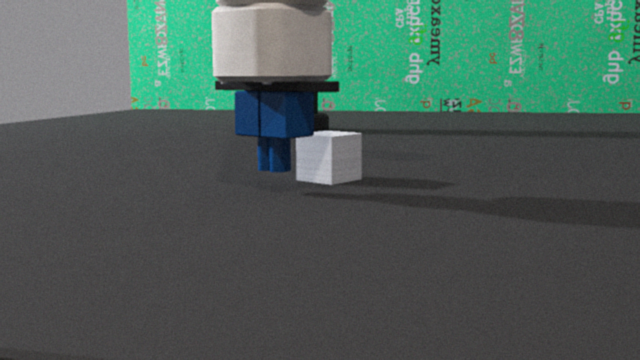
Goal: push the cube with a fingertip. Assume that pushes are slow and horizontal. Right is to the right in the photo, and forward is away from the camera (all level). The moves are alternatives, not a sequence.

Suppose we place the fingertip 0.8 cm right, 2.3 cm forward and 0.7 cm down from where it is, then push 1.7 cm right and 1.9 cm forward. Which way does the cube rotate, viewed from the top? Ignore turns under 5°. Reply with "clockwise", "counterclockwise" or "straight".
straight

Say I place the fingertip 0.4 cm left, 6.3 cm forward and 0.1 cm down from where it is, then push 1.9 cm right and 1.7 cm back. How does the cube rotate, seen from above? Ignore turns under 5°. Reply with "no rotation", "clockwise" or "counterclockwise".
counterclockwise

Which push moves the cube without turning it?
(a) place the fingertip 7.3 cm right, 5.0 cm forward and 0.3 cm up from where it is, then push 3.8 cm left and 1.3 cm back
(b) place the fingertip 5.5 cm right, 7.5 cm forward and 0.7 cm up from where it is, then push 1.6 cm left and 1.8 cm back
(b)
